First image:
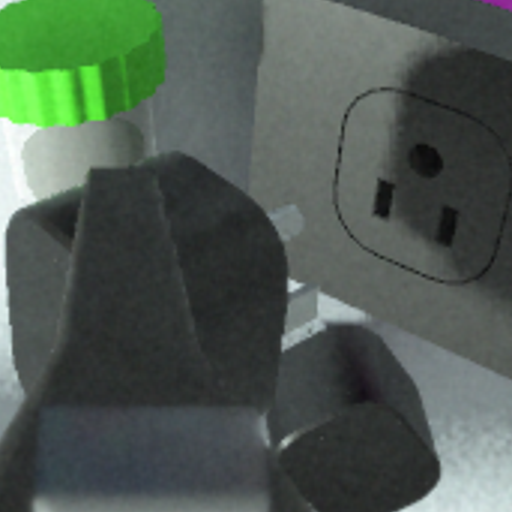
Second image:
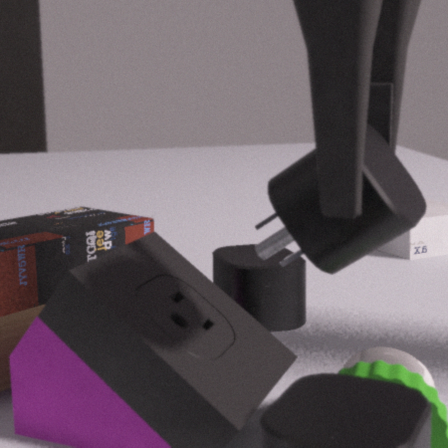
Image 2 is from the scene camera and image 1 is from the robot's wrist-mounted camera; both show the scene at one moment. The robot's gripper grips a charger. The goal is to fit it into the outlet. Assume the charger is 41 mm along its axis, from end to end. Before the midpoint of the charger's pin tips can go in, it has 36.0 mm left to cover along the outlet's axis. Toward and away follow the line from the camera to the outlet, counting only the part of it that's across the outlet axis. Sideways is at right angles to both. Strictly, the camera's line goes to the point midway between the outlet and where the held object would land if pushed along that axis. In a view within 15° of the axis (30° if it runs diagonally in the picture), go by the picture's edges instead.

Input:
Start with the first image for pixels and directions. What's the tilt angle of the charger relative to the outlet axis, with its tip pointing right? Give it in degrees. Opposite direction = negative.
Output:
15
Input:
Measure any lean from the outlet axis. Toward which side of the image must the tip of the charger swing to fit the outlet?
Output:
Left
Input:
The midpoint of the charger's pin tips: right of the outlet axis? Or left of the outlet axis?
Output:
Left
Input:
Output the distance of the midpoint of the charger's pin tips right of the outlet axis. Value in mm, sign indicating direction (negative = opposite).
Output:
-8.1
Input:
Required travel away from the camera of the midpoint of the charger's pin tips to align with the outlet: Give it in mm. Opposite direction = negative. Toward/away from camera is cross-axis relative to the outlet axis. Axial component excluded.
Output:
1.7
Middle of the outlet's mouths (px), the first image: (419, 189)
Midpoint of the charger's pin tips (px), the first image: (291, 250)
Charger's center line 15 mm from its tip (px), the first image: (215, 286)
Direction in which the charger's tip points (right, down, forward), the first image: [0.81, -0.40, 0.43]
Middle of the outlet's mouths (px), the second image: (186, 314)
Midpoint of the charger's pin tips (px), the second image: (265, 248)
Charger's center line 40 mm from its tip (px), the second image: (386, 171)
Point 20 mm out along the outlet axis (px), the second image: (223, 269)
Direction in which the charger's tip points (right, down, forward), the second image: [-0.68, 0.53, 0.51]
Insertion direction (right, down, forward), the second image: [-0.50, 0.75, 0.43]
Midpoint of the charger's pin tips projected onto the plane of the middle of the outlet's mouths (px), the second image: (195, 333)
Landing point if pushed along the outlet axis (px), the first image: (391, 150)
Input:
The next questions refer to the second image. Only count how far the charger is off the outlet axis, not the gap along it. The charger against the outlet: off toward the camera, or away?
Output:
toward the camera
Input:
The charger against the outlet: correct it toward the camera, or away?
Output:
away
